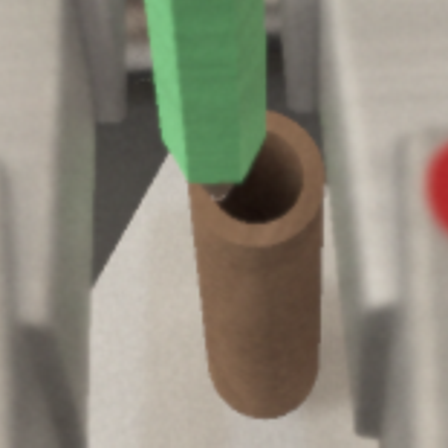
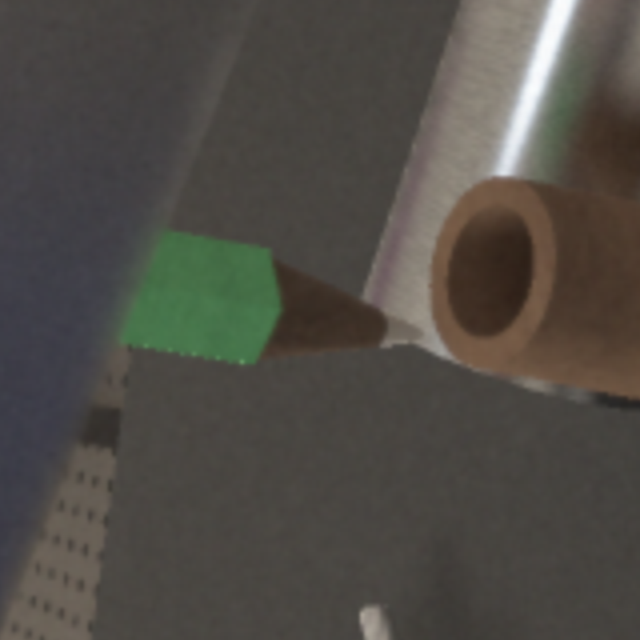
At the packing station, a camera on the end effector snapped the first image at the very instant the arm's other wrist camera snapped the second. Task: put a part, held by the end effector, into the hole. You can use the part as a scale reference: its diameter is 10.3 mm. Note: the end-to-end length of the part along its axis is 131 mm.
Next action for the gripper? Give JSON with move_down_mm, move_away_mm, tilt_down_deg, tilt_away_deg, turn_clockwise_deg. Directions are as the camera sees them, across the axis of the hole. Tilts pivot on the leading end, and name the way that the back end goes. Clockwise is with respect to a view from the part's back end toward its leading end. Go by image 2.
{"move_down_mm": -6.0, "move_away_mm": 2.9, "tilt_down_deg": -1, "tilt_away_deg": 3, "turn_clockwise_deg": 0}
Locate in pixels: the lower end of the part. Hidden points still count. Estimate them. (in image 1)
[217, 196]
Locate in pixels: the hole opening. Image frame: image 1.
[255, 175]
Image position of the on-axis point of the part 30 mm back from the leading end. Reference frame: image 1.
[209, 69]
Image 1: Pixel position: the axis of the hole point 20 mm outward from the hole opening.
[251, 87]
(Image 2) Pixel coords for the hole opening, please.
[489, 271]
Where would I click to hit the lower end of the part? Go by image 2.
[418, 334]
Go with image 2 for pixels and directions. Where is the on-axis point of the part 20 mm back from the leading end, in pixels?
[184, 294]
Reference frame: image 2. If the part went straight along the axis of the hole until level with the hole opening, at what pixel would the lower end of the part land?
[499, 350]
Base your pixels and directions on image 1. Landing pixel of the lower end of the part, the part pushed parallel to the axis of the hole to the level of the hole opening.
[220, 223]
